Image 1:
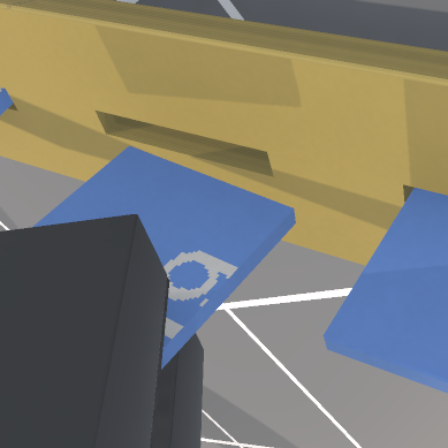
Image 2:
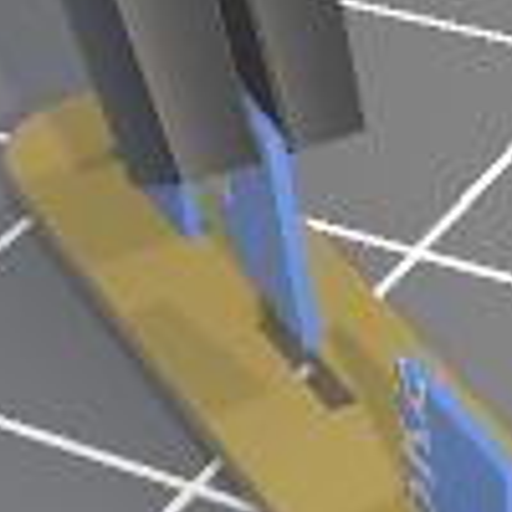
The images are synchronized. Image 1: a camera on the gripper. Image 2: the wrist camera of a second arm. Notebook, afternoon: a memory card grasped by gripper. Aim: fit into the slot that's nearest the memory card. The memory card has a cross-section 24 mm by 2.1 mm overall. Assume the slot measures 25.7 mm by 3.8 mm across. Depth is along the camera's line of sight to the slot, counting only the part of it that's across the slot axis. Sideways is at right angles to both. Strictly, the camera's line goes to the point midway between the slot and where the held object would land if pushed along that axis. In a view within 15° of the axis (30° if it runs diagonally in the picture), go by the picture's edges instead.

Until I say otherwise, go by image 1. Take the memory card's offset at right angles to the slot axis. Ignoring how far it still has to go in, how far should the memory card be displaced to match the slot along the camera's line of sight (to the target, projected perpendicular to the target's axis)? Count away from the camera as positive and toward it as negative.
+4.5 mm
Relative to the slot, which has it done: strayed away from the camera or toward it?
toward
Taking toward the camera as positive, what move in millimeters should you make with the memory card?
-4.5 mm
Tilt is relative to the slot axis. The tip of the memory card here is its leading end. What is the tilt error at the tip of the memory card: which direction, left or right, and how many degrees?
Right, 6°
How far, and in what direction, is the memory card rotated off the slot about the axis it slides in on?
2 degrees clockwise
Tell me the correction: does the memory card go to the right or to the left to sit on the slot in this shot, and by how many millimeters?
To the left, 5.4 millimeters
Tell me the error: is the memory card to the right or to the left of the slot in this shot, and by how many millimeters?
To the right, 5.4 millimeters
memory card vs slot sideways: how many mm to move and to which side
5.4 mm, left
